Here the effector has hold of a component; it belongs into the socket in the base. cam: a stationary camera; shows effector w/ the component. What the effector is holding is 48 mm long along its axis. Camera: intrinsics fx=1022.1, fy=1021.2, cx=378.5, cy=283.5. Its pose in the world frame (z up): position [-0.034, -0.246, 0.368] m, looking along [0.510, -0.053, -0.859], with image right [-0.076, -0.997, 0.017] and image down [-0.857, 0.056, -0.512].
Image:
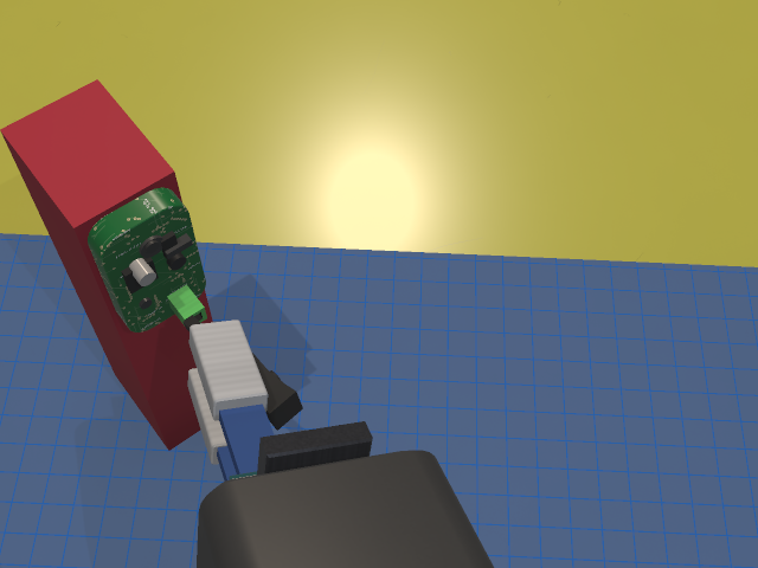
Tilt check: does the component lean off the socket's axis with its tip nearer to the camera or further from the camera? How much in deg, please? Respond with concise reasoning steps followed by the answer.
If it were straight, the component would be seen about 62° from end-on
It's seen about 50° from end-on
Its rear end leans 62 - 50 = 12° nearer to the camera, so its tip points further from the camera
Answer: Further, 12°

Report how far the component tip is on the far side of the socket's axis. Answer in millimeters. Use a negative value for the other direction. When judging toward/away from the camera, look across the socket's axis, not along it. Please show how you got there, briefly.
Tip at (189, 321), socket at (196, 318)
Gap along the axis ≈ 0.7 mm
Pushed straight in, it lands at (187, 320)
Its miss has a component of 4.1 px nearer to the camera
Scale that way ≈ 1.54 px/mm
Offset = 4.1 / 1.54 = 2.7 mm
Answer: -2.7

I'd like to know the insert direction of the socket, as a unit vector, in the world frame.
[0.83, 0.55, 0.00]

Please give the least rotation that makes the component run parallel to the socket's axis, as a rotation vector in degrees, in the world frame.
[7, -11, -5]

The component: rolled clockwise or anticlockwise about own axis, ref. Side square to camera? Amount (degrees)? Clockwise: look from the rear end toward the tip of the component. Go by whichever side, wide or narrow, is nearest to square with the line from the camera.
Can't tell exactly from this view: somewhere between 32° clockwise and 13° anticlockwise. I'd look again from closer, or from another side.

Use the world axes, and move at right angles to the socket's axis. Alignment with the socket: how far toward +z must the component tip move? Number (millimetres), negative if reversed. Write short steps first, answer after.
Move to the right ≈ 2.3 mm, along [0.54, -0.82, 0.18]
Move further from the camera ≈ 2.6 mm, along [0.10, -0.15, -0.98]
z: 2.3 × 0.18 + 2.6 × -0.98 = -2.1 mm
Answer: -2.1

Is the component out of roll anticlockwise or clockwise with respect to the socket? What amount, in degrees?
Unclear from this view: probably between 14° clockwise and 31° anticlockwise. I'd look again from closer, or from another side.

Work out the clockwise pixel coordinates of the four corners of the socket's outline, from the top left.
(189, 319), (201, 312), (202, 318), (191, 325)

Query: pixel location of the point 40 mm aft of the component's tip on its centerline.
(268, 394)

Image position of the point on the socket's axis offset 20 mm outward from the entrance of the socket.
(232, 364)

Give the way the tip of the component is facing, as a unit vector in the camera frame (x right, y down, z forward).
[-0.67, -0.50, 0.55]
